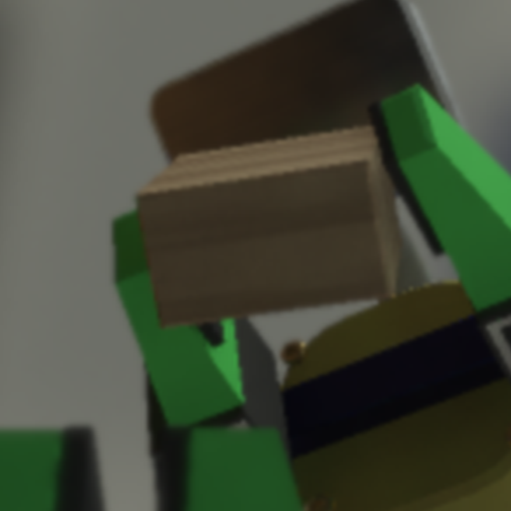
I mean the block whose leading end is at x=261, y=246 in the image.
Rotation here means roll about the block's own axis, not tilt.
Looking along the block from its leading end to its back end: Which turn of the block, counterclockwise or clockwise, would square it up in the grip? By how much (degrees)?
14.7° counterclockwise
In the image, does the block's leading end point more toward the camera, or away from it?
toward
